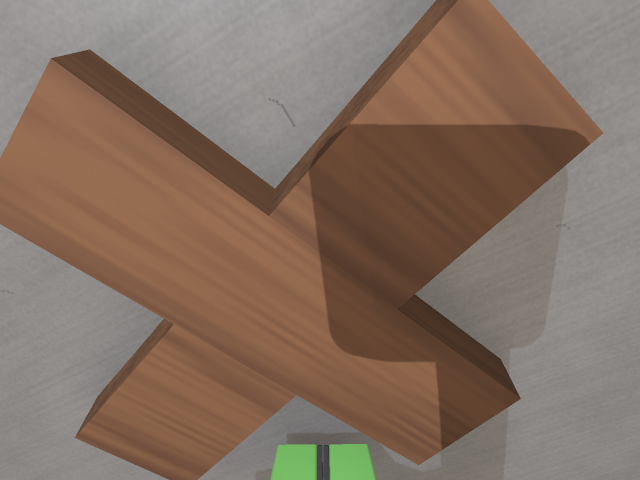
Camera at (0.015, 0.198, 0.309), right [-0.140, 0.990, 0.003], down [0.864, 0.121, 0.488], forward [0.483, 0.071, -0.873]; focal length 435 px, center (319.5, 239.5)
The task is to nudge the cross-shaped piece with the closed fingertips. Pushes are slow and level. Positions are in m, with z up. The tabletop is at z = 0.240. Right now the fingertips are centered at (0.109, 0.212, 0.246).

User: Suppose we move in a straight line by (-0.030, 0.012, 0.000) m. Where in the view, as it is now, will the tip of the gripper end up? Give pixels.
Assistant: (404, 376)

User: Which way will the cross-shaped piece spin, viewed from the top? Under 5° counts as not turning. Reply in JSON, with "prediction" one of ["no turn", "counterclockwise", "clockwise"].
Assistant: {"prediction": "counterclockwise"}
